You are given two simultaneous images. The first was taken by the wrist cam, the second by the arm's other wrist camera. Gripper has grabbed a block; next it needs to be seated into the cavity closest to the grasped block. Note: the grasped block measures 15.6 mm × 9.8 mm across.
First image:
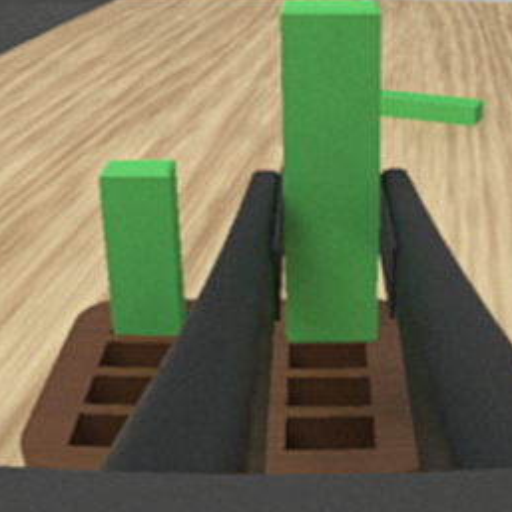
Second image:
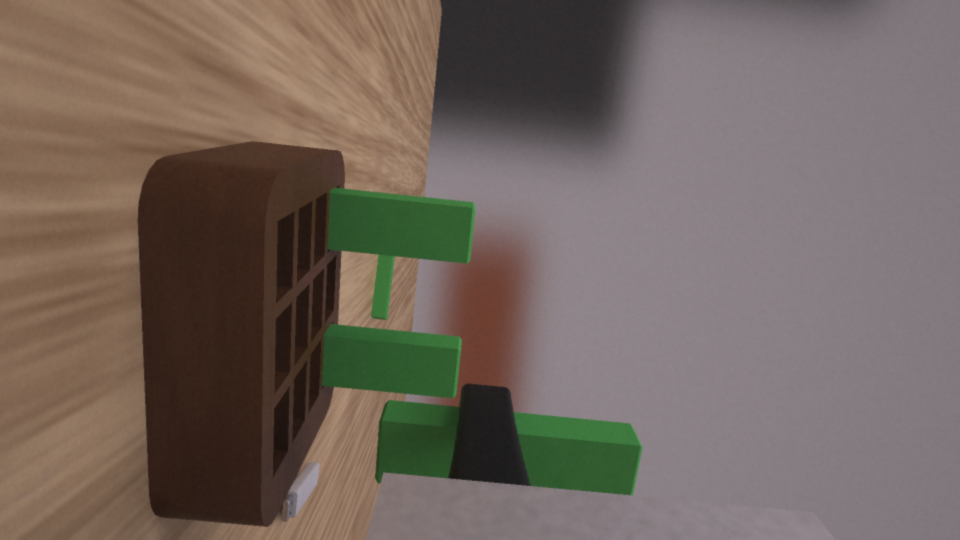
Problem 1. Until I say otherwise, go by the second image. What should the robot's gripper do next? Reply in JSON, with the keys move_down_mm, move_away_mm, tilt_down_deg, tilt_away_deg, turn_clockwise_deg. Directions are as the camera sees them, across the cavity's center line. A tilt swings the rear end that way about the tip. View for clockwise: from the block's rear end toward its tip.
{"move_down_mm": 0.0, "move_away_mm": -0.3, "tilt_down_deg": 0, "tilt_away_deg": 0, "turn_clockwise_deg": 0}
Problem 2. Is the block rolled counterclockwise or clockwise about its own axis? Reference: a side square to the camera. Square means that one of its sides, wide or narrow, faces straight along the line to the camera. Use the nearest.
counterclockwise
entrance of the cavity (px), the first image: (330, 432)
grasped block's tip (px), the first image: (331, 330)
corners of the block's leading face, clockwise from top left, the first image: (292, 320), (369, 319), (371, 341), (291, 342)
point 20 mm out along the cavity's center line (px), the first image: (330, 342)
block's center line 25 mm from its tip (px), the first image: (330, 200)
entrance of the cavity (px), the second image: (281, 431)
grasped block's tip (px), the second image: (379, 440)
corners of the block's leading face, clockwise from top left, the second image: (384, 404), (380, 457), (374, 477), (378, 421)
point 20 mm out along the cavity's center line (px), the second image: (369, 439)
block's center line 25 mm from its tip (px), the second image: (489, 450)
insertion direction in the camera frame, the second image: [-0.99, -0.10, -0.03]
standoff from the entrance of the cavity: 22.2 mm
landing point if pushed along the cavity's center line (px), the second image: (281, 431)
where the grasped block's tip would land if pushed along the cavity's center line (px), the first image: (331, 432)
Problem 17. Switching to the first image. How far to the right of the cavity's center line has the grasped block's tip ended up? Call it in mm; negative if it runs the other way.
0.2
